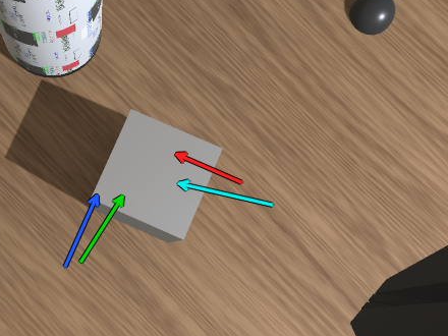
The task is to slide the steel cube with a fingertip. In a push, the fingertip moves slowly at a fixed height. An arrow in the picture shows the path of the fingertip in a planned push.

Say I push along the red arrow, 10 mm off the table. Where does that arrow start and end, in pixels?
From (241, 182) to (176, 154)

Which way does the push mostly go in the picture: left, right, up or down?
left

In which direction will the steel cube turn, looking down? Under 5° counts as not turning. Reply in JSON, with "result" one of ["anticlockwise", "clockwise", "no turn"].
{"result": "anticlockwise"}
